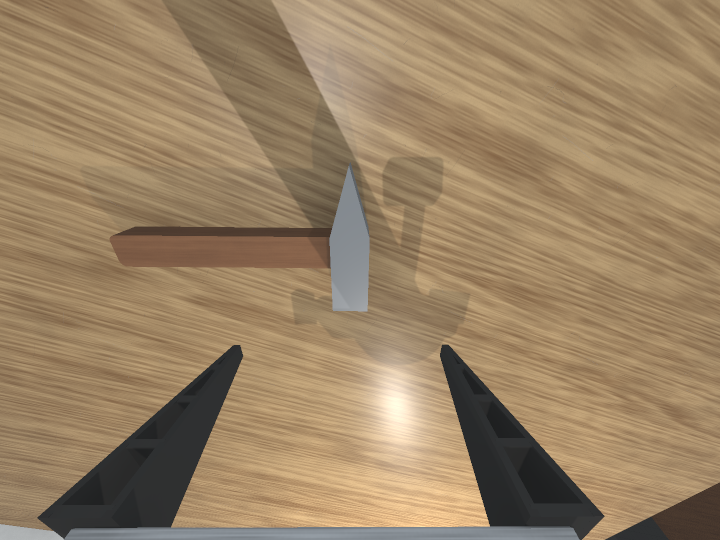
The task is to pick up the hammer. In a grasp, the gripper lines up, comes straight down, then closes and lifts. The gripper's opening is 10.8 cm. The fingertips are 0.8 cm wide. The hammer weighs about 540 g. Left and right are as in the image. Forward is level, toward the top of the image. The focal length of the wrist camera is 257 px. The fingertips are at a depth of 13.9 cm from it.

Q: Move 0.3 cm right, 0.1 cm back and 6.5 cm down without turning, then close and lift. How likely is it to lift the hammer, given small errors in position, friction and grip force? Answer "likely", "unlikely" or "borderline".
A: likely
